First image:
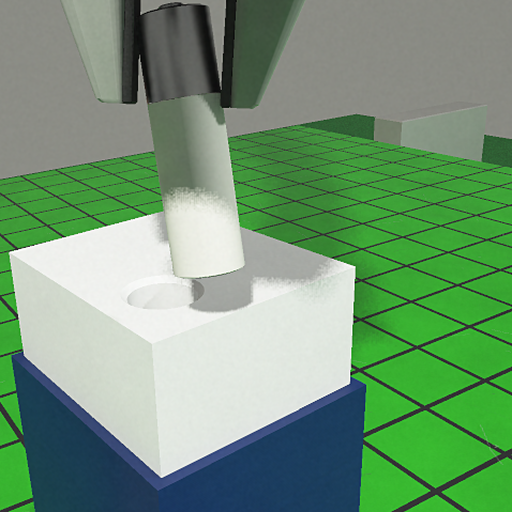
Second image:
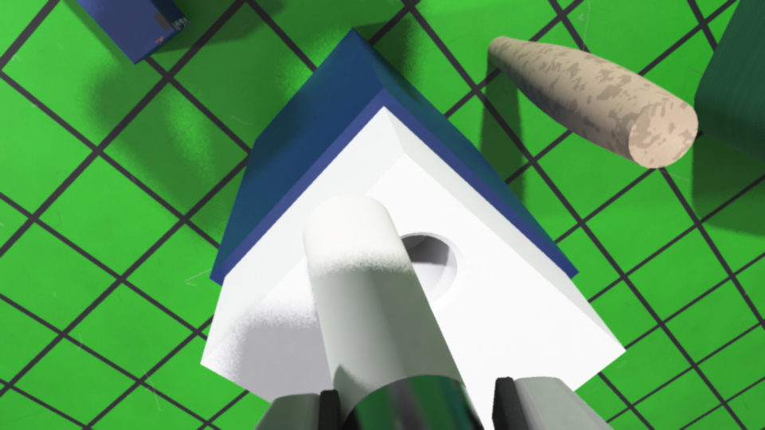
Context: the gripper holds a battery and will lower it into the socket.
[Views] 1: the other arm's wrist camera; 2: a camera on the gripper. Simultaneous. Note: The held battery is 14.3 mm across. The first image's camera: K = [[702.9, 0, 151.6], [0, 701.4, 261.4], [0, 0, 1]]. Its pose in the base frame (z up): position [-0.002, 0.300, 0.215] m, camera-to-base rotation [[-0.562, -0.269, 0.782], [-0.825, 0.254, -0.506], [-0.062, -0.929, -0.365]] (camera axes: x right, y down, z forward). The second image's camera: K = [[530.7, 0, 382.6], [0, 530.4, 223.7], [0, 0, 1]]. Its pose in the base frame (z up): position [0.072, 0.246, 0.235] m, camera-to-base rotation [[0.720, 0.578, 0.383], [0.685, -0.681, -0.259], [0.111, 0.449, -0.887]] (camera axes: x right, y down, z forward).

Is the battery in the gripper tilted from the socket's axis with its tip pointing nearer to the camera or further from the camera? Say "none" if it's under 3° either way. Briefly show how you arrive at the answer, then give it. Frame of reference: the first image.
If it were straight, the battery would be seen about 68° from end-on
It's seen about 79° from end-on
Its tail end leans 79 - 68 = 11° further from the camera, so its tip points nearer to the camera
Answer: Nearer
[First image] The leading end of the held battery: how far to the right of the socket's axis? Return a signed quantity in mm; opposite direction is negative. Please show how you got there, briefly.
Tip at (209, 270), socket at (162, 291)
Gap along the axis ≈ 12.8 mm
Pushed straight in, it lands at (211, 328)
Its miss has a component of 47.0 px to the right
Scale that way ≈ 4.56 px/mm
Offset = 47.0 / 4.56 = 10.3 mm
Answer: 10.3
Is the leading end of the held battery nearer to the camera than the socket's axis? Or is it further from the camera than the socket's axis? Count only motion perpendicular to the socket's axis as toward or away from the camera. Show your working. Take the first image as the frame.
The first image: tip at (209, 270), socket at (162, 291)
The second image: tip at (347, 230), socket at (417, 275)
Let g be the gap along the axis, d the offset away from the first image's camera, and s the offset to the right in the first image
s ≈ 10.3 mm
In the first image it looks 3.6 mm out along the axis: 0.91 g + 0.4 d - 0.01 s = 3.6
In the second image it looks -10.0 mm out along the axis: 0.56 g + 0.83 d - 0.08 s = -10.0
Solving: g = 12.7 mm, d = -19.6 mm
Answer: Nearer
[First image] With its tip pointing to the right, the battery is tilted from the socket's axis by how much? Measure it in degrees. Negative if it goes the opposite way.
6
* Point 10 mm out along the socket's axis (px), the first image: (159, 251)
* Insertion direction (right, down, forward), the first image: [0.06, 0.93, 0.36]
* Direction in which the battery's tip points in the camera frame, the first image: [0.16, 0.97, 0.17]
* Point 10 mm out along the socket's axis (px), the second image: (426, 305)
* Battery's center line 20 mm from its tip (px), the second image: (377, 323)
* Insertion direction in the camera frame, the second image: [-0.11, -0.45, 0.89]
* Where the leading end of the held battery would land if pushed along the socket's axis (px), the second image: (344, 197)
